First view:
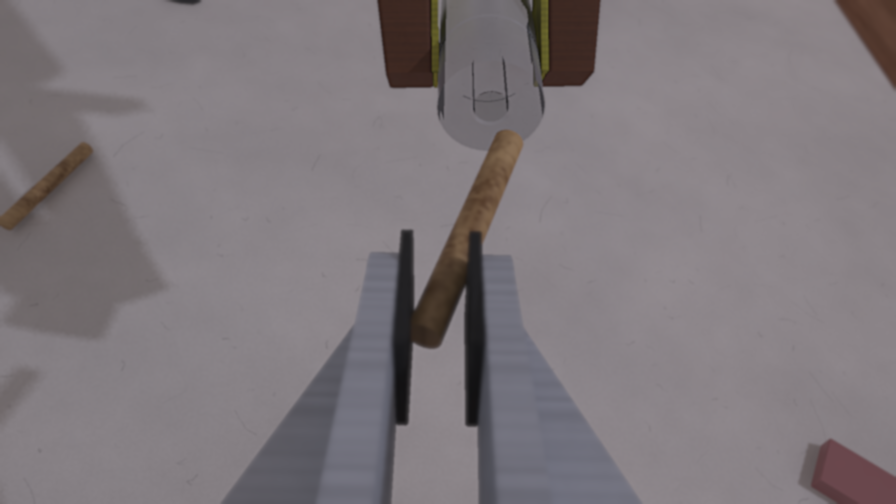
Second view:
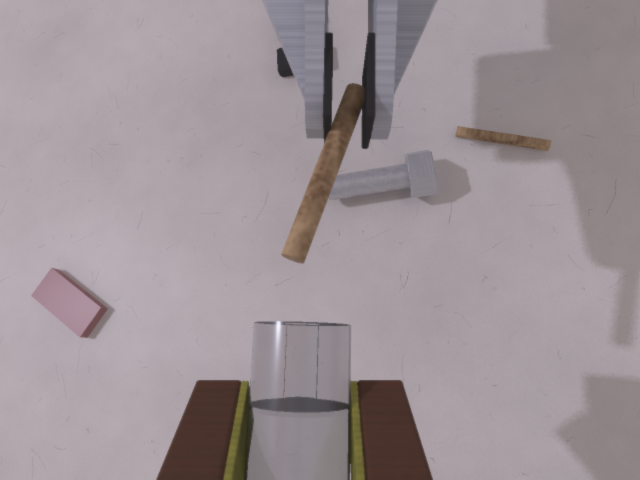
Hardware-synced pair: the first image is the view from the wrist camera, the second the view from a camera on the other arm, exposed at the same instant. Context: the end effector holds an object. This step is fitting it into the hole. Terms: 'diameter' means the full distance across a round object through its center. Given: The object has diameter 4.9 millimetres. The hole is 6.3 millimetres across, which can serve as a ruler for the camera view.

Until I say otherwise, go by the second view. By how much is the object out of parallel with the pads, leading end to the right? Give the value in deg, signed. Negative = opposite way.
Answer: -18

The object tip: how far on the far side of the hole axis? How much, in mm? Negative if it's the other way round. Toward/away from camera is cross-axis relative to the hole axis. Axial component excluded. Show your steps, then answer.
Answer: The second view: leading end at (292,258), hole at (302,323)
The first view: leading end at (508,141), hole at (490,108)
Let g be the gap along the axis, d the offset away from the second view's camera, and s the offset to the right in the second view
s ≈ -2.5 mm
In the second view it looks 12.5 mm out along the axis: 1.0 g - 0.04 d = 12.5
In the first view it looks 5.4 mm out along the axis: 0.58 g + 0.81 d - 0.03 s = 5.4
Solving: g = 12.4 mm, d = -2.3 mm
Answer: -2.3

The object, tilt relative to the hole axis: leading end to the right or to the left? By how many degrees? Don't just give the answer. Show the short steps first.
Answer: Leading end at (292,258)
30 mm back along its center line: (341,130)
If it were straight, that would be at (298,121)
The difference has a component of 43.6 px to the right
At about 4.66 px/mm, that's 43.6 / 4.66 = 9.4 mm
Its tail end leans asin(9.4 / 30) = 18° that way, so its leading end points to the left
Answer: left, 18 degrees

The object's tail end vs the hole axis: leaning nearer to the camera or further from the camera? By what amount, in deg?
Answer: 0 degrees

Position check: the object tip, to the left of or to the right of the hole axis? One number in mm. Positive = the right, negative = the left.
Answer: -2.5

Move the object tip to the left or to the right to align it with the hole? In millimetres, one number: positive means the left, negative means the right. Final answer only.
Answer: -2.5

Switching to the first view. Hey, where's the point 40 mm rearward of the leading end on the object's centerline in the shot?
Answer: (424,335)

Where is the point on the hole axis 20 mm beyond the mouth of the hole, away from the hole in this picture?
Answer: (494,183)

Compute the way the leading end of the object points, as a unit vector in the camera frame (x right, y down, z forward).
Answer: [0.32, -0.71, 0.63]

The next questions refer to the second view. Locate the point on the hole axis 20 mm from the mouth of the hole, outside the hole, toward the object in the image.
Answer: (306,225)

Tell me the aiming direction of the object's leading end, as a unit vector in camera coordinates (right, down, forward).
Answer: [-0.34, 0.91, -0.25]

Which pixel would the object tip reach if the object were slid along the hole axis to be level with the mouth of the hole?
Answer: (289,323)

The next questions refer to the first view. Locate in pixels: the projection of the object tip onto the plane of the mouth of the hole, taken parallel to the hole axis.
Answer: (505,97)
